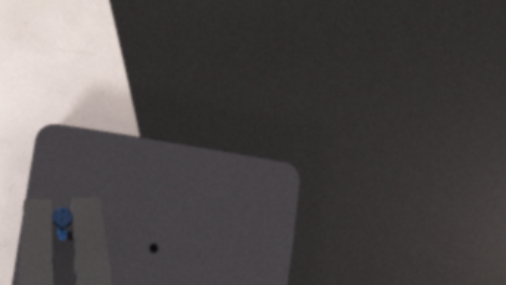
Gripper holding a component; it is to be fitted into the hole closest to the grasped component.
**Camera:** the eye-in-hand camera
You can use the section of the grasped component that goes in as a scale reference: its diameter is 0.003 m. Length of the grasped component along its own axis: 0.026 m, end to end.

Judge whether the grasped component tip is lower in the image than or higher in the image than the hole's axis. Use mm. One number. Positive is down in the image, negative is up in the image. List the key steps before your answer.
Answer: Tip at [62, 235], hole at [70, 235]
Gap along the axis ≈ 40.3 mm
Pushed straight in, it lands at [62, 237]
Its miss has a component of 1.9 px down in the image
Scale that way ≈ 2.52 px/mm
Offset = 1.9 / 2.52 = 0.8 mm
Final answer: 0.8

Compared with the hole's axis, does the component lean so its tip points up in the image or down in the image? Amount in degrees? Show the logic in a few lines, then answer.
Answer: Tip at [62, 235]
20 mm back along its center line: [62, 221]
If it were straight, that would be at [62, 234]
The difference has a component of 12.6 px up in the image
At about 3.48 px/mm, that's 12.6 / 3.48 = 3.6 mm
Its top leans asin(3.6 / 20) = 10° that way, so its tip points down in the image
Final answer: Down, 10°

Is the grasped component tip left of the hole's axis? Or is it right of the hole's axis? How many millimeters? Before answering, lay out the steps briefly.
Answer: Tip at [62, 235], hole at [70, 235]
Gap along the axis ≈ 40.3 mm
Pushed straight in, it lands at [62, 237]
Its miss has a component of 8.1 px left
Scale that way ≈ 2.52 px/mm
Offset = 8.1 / 2.52 = 3.2 mm
Final answer: Left, 3.2 mm
